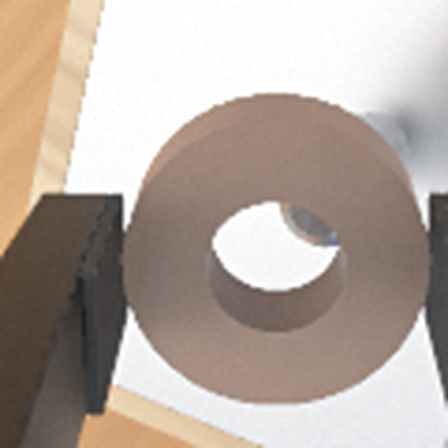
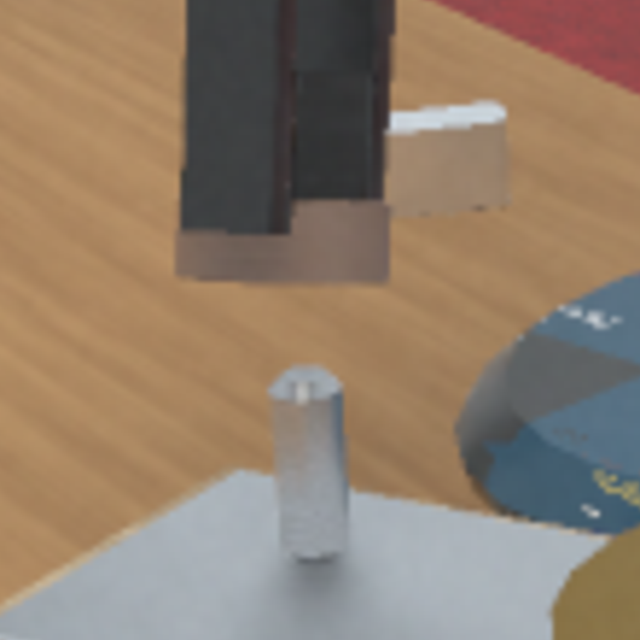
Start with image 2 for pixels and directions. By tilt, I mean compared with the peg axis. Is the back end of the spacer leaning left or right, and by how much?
Right, 7°
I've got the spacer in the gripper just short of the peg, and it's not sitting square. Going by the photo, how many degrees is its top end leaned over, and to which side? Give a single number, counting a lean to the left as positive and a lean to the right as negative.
-7°
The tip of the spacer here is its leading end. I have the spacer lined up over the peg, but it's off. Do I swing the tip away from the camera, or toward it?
Away from the camera.
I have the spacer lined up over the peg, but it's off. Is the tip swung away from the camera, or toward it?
Toward the camera.
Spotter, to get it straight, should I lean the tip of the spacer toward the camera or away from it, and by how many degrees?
Away from the camera, 17°
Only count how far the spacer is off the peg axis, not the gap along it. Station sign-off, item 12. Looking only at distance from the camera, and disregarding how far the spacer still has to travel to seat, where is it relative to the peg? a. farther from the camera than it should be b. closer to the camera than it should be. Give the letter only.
a
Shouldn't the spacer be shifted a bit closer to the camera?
Yes
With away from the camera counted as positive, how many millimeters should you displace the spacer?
-1 mm
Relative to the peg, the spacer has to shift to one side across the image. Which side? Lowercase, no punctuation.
right
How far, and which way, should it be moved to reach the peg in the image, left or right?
2 mm right
